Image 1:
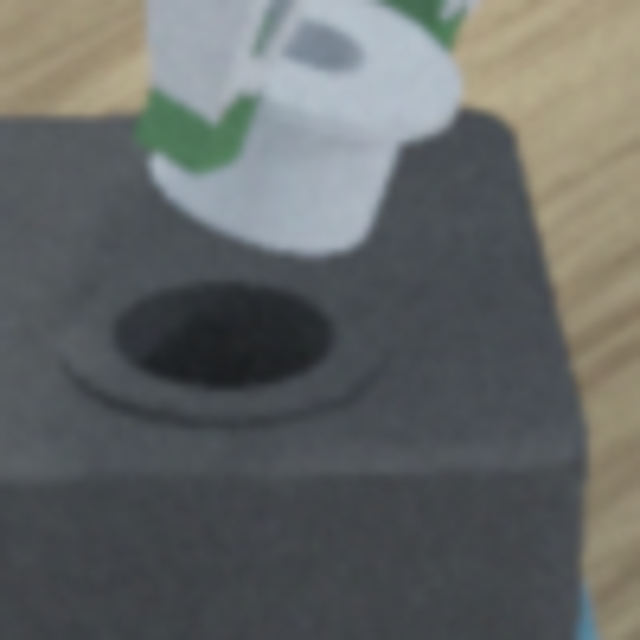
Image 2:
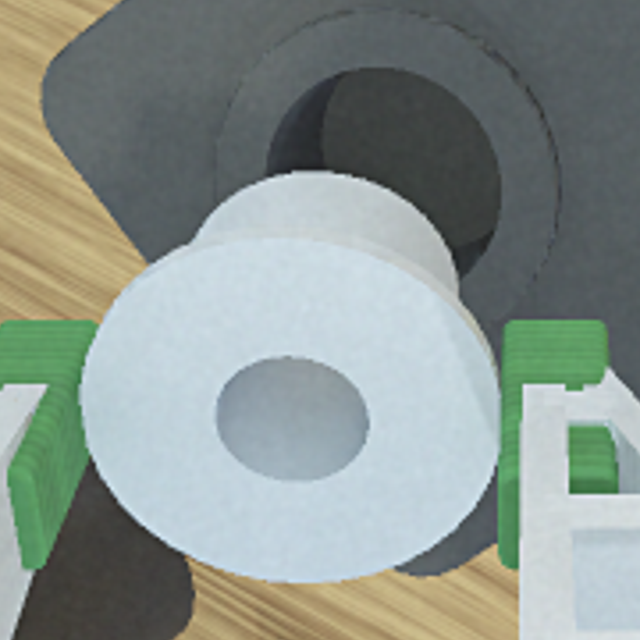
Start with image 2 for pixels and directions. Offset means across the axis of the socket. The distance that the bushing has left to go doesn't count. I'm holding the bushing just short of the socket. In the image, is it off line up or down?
down
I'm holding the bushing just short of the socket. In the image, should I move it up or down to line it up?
up
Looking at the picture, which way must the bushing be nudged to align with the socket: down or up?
Up
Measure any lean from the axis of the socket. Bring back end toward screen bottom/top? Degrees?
Toward screen top, 14°
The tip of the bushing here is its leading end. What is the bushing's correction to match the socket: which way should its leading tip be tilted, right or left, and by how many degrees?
Right, 9 degrees
